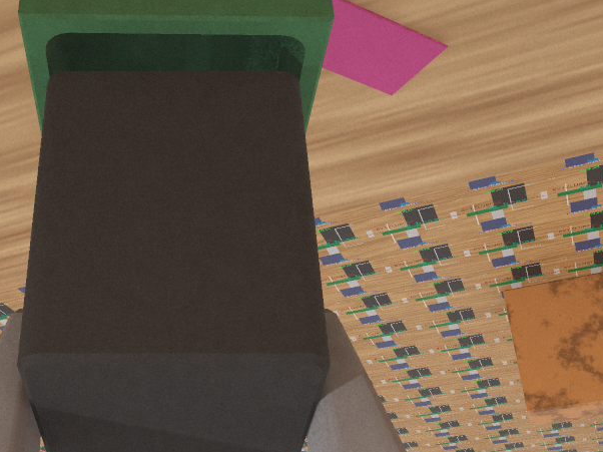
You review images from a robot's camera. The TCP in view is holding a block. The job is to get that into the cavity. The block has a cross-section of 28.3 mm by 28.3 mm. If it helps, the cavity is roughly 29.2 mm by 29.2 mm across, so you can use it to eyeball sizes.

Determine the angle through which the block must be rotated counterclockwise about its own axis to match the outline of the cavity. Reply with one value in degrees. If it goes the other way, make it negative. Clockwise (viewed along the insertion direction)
-1

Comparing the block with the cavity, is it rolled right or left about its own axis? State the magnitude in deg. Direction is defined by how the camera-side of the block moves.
Left, 1°

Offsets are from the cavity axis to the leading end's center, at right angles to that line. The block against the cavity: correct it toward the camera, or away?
toward the camera

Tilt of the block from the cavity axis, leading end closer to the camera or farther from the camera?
Farther
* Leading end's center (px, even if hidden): (173, 151)
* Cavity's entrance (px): (173, 118)
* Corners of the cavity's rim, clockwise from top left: (42, 32), (309, 35), (276, 186), (67, 184)
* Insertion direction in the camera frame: [0.00, -0.88, 0.47]
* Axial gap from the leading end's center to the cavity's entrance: 3.7 mm
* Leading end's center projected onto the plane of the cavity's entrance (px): (173, 127)
